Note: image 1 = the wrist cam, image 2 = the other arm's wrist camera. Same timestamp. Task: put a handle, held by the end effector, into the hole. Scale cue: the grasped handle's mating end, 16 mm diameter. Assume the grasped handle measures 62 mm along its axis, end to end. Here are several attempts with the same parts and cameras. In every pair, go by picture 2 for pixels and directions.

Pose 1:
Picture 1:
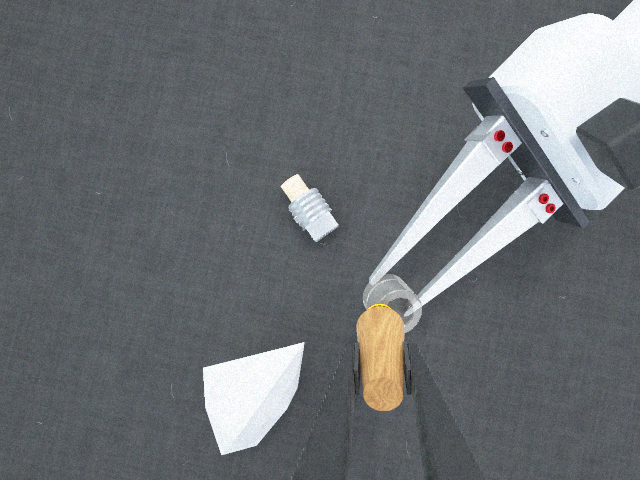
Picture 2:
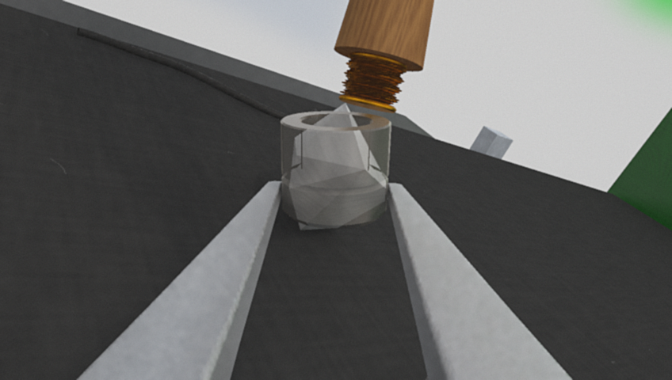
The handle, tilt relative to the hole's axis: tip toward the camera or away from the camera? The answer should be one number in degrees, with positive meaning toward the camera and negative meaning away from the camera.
+12
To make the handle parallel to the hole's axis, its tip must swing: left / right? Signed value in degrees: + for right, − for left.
+12
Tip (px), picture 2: (366, 106)
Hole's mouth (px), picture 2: (336, 120)
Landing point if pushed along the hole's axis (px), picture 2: (366, 115)

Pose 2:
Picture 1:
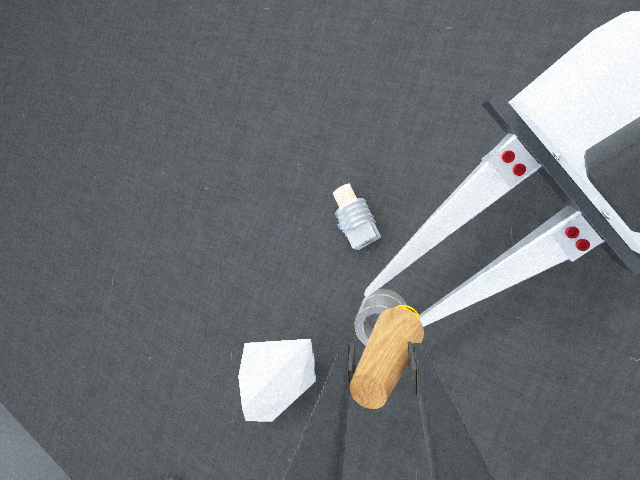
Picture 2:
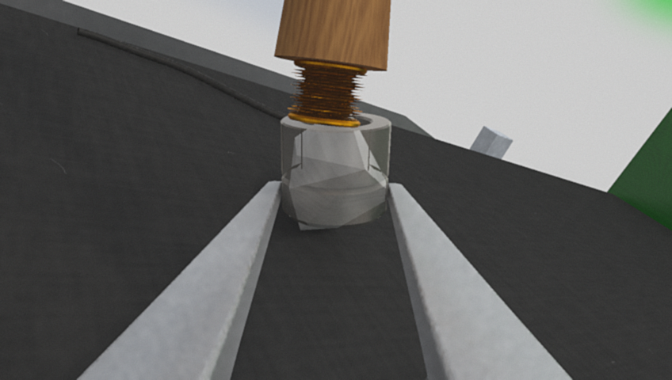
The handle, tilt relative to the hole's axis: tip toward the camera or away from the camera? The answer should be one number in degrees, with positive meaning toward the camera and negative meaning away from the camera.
+7
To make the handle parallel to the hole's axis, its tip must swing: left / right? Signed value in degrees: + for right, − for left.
+6
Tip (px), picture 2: (323, 122)
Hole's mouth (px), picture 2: (336, 120)
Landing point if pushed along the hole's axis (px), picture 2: (323, 133)

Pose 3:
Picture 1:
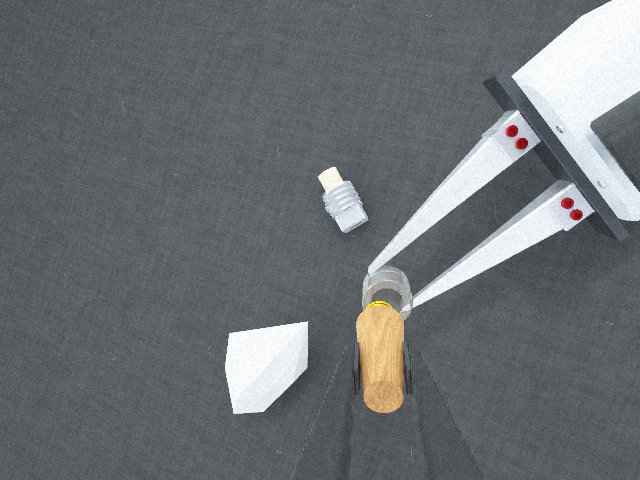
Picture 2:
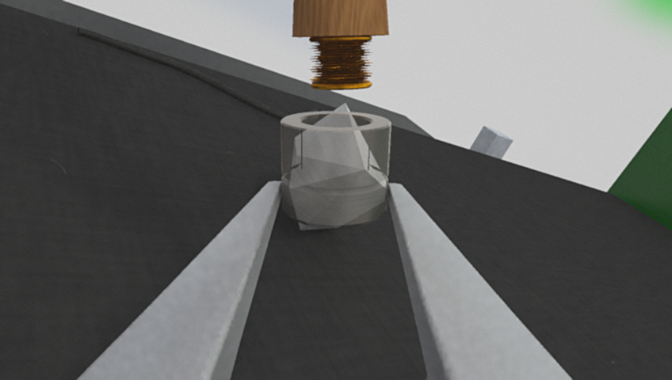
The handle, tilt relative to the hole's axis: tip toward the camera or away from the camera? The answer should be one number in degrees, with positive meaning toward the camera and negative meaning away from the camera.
+1
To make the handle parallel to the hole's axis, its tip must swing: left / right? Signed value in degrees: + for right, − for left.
-2
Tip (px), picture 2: (341, 87)
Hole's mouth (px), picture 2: (336, 120)
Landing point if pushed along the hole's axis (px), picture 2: (340, 116)

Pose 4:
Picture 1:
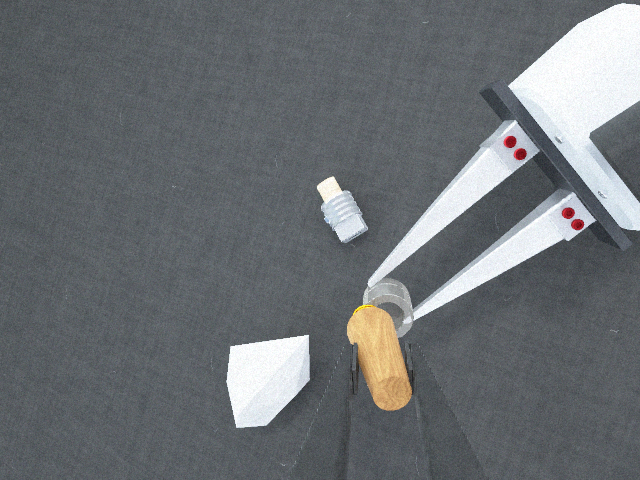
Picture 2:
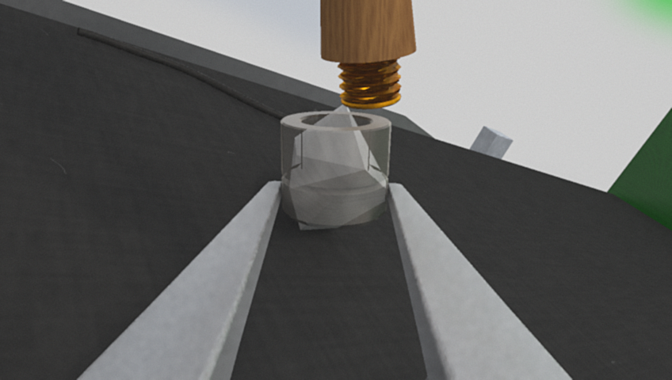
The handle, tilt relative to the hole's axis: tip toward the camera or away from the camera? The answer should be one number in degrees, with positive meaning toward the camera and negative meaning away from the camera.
-8
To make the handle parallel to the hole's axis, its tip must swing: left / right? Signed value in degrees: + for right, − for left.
-6
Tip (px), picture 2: (370, 101)
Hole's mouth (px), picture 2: (336, 120)
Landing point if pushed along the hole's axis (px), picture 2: (370, 115)

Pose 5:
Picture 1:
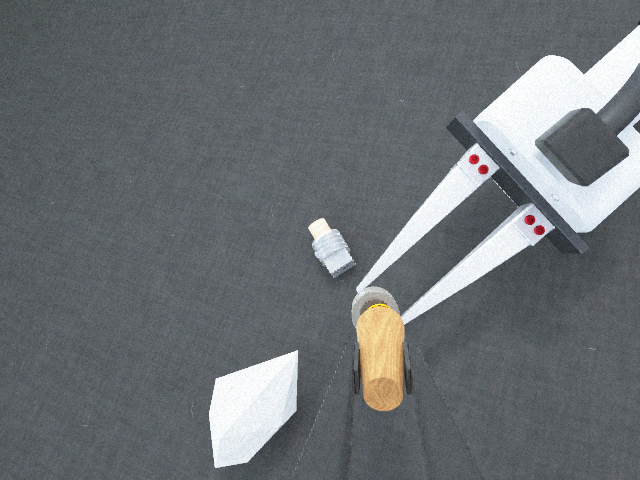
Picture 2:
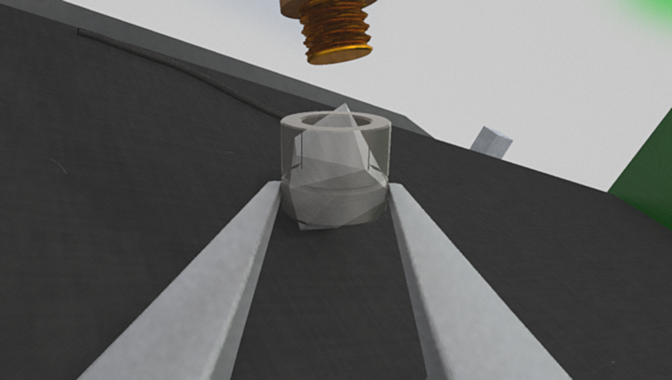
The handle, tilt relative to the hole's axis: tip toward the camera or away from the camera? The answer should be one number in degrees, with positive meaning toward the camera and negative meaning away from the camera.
+13
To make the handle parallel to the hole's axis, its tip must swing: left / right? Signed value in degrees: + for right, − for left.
-11
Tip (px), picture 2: (340, 57)
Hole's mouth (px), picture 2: (336, 120)
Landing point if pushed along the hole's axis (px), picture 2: (338, 121)
